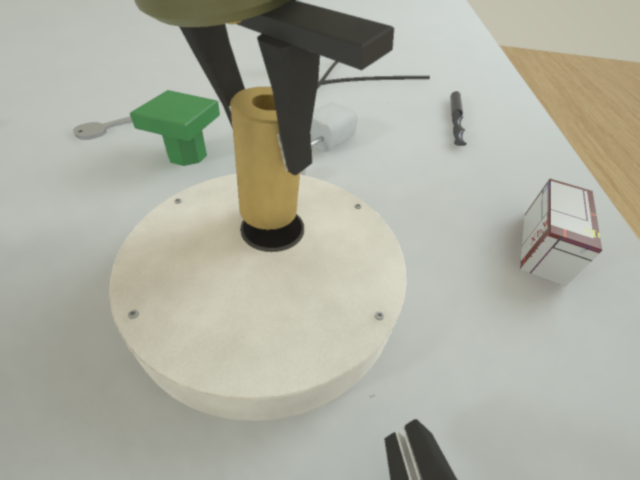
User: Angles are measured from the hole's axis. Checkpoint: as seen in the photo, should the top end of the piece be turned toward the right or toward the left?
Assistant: left
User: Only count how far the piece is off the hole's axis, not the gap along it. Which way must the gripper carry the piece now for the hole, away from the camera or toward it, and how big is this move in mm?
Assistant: Toward the camera, 7.0 mm.
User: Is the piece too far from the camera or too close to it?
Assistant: Too far from the camera, by 7.0 mm.
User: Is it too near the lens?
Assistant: No
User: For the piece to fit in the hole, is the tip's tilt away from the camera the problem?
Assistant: Yes
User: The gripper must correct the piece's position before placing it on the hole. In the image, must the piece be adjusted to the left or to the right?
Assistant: To the right
